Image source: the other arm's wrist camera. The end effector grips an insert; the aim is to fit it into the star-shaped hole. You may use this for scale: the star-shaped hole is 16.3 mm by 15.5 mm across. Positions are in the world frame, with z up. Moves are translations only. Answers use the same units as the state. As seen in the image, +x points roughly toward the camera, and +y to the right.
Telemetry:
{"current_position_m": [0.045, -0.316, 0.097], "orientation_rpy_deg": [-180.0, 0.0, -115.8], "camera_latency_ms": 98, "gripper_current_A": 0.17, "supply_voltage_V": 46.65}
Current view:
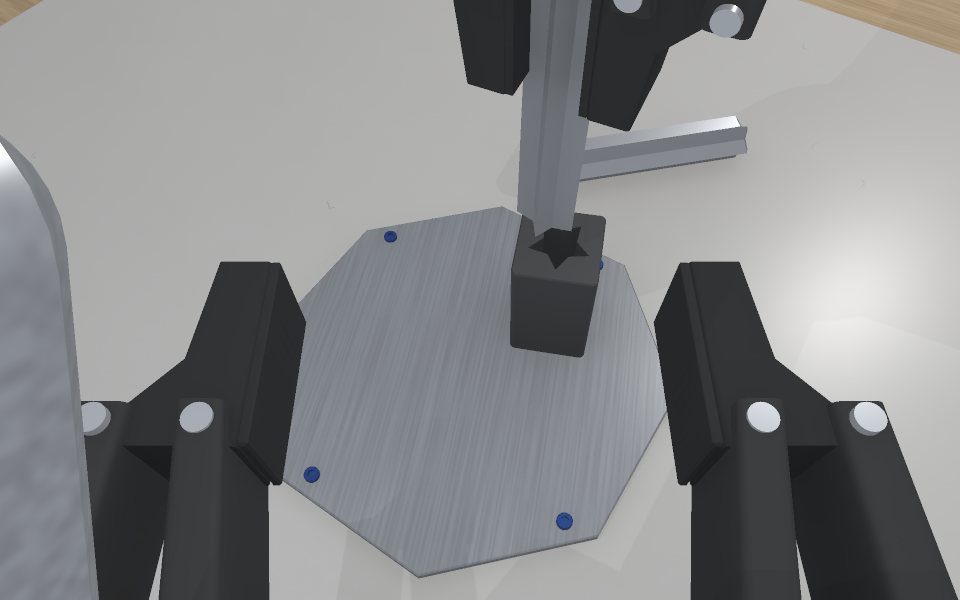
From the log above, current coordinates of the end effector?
[0.045, -0.316, 0.097]
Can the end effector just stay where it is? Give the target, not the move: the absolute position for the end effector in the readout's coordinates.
[0.045, -0.316, 0.097]
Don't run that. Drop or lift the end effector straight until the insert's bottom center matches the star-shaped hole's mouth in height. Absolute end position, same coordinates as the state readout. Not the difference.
[0.045, -0.316, 0.090]
